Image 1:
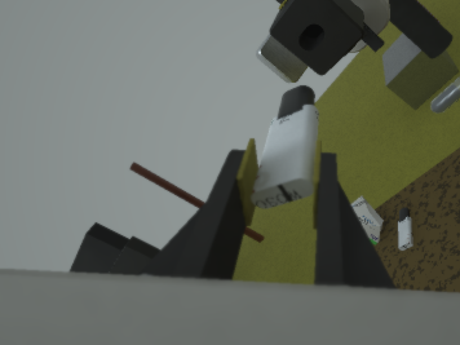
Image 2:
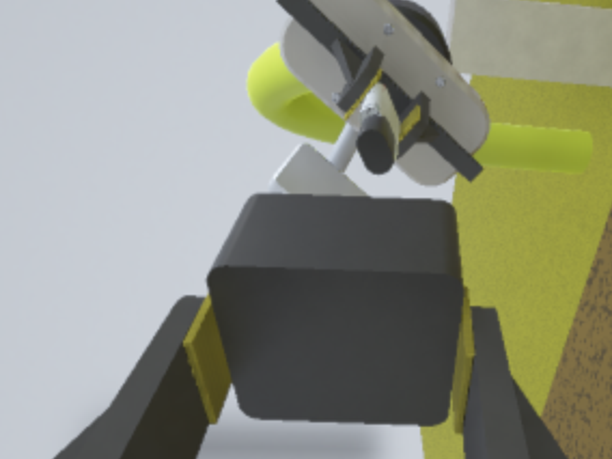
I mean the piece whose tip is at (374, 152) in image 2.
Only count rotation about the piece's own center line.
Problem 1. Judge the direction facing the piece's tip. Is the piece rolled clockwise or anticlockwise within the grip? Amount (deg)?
Clockwise, 26 degrees
